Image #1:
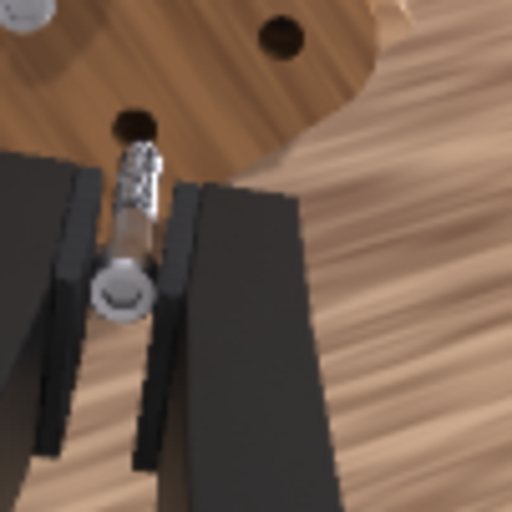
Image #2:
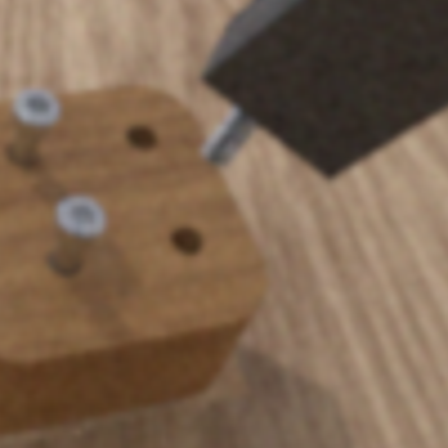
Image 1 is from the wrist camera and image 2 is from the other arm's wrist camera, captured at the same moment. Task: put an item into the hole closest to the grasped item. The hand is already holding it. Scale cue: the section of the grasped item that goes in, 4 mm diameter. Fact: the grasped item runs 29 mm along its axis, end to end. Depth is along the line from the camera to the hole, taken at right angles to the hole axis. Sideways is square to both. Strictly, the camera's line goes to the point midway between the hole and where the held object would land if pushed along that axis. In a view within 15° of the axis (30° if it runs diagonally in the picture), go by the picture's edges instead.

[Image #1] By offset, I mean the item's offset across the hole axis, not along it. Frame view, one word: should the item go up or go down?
down
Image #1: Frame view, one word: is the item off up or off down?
up
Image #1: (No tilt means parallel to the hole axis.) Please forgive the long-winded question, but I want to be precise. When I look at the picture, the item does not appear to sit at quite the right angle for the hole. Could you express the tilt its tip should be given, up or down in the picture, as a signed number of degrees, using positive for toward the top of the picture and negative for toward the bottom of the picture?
-8°
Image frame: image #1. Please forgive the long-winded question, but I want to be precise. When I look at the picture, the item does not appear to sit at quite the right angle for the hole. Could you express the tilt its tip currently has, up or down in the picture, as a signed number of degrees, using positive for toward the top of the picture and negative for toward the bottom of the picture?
+8°
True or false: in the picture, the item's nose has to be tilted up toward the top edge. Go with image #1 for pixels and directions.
False
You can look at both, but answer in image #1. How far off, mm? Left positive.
-1.8 mm
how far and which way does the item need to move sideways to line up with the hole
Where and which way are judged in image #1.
1.8 mm left
